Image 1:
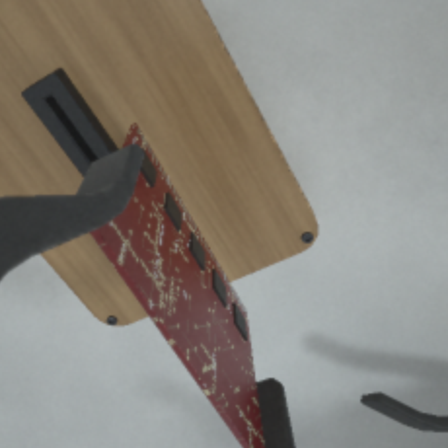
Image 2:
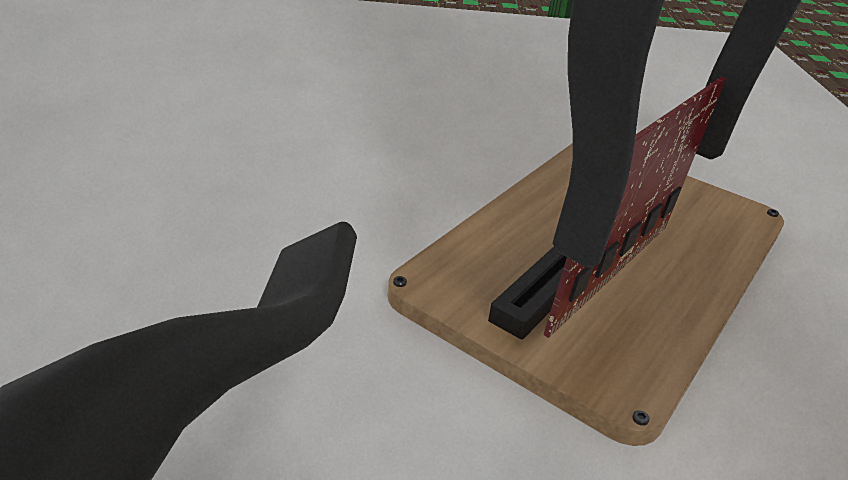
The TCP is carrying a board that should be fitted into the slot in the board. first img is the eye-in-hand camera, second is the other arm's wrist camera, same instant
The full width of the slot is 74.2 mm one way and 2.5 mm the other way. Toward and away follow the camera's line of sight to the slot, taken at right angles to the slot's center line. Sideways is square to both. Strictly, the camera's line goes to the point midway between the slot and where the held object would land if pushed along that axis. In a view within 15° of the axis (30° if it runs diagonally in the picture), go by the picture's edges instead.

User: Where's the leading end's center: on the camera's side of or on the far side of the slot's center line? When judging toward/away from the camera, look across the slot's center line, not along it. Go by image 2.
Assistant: Camera's side
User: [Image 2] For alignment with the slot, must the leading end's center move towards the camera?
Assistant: No
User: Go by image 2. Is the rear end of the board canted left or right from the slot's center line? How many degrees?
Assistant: Right, 2°
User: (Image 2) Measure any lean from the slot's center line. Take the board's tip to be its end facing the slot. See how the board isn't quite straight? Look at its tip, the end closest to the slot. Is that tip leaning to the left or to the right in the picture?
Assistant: Left
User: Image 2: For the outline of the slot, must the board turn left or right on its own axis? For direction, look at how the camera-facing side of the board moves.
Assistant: Right
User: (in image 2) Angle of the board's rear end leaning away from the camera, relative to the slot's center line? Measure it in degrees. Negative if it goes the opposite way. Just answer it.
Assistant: -1
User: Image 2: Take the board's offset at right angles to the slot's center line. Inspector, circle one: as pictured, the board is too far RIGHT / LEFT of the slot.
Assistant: Right
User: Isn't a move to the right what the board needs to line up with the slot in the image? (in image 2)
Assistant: No
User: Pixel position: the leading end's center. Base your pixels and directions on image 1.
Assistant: [194, 226]
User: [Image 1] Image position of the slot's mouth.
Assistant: [120, 197]
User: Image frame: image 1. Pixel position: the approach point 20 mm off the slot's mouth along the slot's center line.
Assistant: [106, 233]
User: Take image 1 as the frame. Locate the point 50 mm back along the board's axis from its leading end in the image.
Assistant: [192, 359]
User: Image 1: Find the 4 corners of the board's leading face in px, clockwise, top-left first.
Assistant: [133, 129], [138, 126], [244, 306], [240, 308]
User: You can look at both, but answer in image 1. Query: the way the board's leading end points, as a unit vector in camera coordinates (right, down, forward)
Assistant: [0.00, -0.43, 0.90]
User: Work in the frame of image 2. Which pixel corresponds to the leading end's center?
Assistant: [611, 275]
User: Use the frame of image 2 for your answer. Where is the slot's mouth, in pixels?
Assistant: [574, 249]
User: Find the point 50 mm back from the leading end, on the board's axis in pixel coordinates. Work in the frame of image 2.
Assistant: [666, 123]
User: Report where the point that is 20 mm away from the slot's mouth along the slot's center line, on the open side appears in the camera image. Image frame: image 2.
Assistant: [587, 198]
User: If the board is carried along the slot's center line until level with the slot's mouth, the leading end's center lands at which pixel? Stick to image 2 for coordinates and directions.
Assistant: [604, 297]
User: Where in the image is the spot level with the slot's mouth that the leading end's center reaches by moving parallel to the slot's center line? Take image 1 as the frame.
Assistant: [195, 211]
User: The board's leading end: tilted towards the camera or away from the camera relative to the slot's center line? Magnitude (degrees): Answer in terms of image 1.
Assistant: Away, 1°
